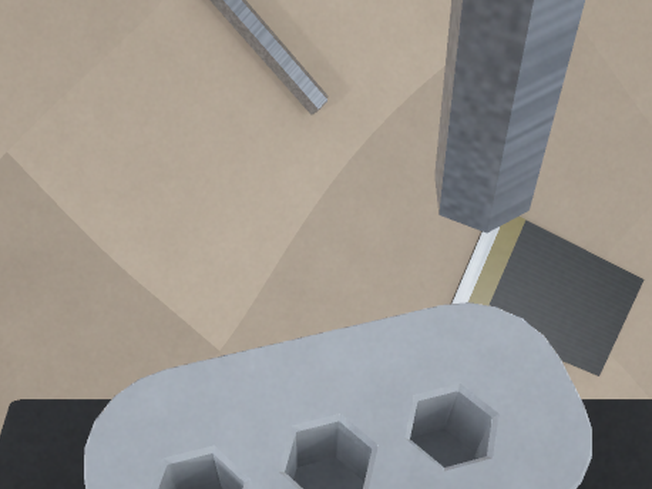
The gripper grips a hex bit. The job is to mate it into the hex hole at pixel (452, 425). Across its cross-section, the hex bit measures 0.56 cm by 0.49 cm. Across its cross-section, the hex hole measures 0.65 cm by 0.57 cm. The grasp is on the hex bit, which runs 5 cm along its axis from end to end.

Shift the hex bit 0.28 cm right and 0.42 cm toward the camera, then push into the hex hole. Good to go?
No. Tilt the hex bit's rear end 4° right and 3° away from the camera, pivoting on its tip. Roll it 14° clockwise, as seen from its rear end. Then make that move, and push it straight in.
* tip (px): (480, 197)
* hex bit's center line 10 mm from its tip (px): (509, 35)
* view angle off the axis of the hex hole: 29°
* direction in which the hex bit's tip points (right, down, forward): [0.04, 0.44, 0.89]
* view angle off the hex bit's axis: 43°
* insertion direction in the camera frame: [-0.04, 0.47, 0.88]
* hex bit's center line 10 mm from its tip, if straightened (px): (527, 31)
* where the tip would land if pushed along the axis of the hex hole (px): (431, 368)
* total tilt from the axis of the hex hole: 5°
